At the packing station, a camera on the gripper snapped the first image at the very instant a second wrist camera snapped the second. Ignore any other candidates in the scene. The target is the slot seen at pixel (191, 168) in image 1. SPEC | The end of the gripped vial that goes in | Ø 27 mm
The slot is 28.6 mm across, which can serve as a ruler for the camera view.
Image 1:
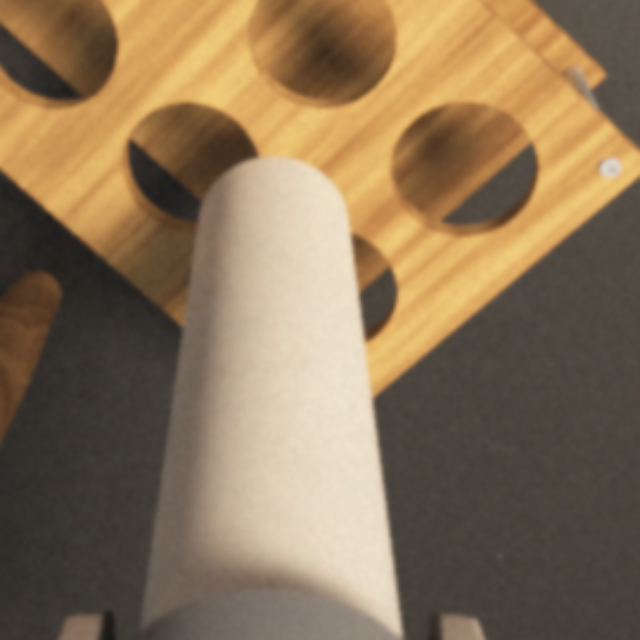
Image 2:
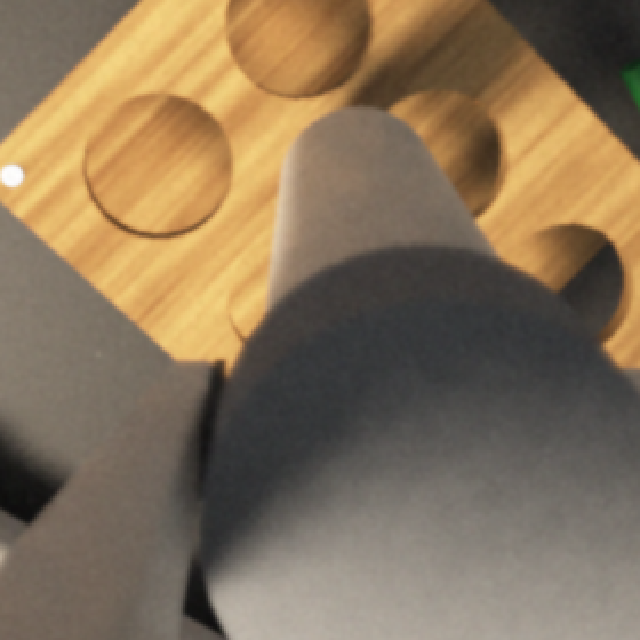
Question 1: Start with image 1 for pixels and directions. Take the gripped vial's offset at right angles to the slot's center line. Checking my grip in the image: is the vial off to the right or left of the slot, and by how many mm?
Right, 18.3 mm

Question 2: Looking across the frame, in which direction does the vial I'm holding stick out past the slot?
To the right.

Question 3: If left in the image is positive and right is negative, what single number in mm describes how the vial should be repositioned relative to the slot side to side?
+18.3 mm

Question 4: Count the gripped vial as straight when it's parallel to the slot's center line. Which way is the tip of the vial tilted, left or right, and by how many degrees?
Left, 6 degrees

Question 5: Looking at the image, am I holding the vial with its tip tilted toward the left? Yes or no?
Yes

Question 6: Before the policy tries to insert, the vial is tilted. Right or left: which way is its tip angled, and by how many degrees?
Left, 6 degrees

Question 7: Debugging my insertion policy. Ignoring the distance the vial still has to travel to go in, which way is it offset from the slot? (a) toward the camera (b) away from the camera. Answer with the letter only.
a

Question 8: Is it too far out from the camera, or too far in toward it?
Too far in toward the camera, 5.8 mm.

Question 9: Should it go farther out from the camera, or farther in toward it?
Farther out from the camera, 5.8 mm.
